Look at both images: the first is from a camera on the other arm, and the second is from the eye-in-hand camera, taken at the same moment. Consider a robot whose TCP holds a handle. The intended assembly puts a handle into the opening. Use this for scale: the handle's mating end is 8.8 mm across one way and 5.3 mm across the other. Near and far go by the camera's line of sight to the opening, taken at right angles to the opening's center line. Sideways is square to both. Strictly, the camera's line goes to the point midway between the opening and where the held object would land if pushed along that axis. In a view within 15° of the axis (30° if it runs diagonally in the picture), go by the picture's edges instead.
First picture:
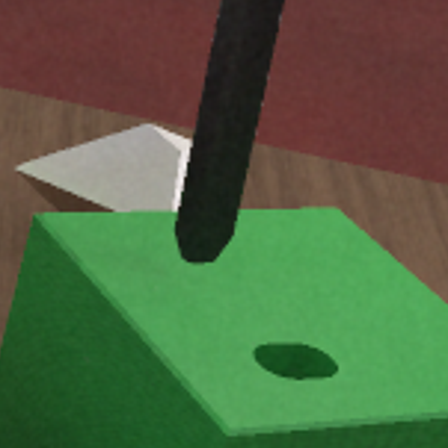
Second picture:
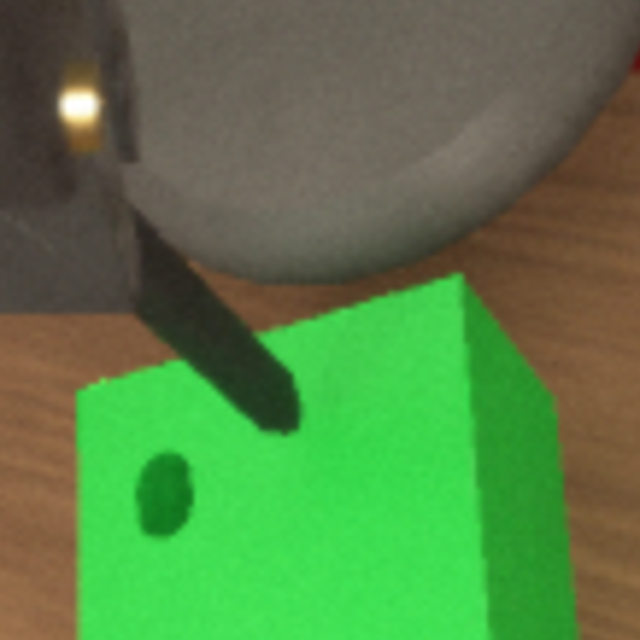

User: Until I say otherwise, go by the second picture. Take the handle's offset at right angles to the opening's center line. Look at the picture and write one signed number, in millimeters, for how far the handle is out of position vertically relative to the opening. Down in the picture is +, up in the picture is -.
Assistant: -17.1 mm
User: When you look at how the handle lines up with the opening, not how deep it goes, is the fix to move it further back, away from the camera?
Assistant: Yes
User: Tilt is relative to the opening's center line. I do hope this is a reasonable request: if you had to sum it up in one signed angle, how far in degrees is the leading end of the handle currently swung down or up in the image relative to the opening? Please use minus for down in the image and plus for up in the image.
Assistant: -4.0°
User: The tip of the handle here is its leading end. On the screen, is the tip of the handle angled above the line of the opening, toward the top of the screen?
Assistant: No
